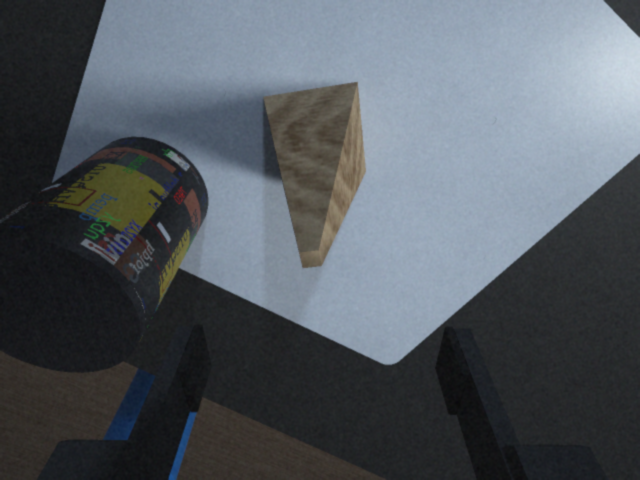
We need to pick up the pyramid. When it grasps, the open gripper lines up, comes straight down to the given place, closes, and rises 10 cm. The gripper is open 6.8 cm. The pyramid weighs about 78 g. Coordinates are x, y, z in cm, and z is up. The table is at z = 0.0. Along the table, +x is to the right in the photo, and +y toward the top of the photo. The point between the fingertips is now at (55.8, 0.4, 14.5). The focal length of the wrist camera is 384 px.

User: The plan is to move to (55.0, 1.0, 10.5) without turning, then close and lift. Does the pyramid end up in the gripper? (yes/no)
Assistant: yes
